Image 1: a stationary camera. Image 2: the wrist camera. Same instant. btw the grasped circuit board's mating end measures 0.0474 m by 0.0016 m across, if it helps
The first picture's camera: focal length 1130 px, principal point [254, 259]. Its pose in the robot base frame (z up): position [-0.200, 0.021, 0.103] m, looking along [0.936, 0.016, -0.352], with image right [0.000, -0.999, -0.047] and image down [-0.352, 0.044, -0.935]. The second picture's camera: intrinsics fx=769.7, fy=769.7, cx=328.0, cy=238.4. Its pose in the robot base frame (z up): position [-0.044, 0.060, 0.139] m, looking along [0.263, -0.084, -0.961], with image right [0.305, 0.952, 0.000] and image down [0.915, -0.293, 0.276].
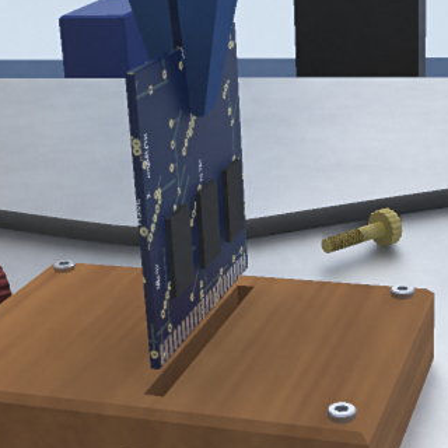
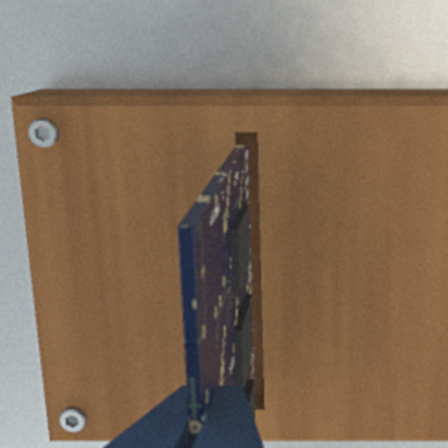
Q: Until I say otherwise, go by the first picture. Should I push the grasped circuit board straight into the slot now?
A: Yes. It's lined up and straight, so push it straight in.
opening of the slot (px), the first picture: [204, 335]
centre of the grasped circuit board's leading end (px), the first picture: [204, 313]
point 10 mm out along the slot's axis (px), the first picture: [201, 285]
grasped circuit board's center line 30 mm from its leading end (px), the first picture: [193, 156]
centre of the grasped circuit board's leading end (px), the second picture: [246, 287]
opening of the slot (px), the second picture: [250, 278]
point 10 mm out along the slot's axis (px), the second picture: [244, 299]
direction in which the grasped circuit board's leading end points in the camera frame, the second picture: [0.00, -0.28, 0.96]
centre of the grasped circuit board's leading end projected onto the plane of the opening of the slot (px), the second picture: [249, 279]
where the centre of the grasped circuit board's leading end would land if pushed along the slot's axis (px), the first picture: [205, 334]
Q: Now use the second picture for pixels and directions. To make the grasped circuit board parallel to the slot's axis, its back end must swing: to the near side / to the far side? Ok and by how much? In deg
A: 0°
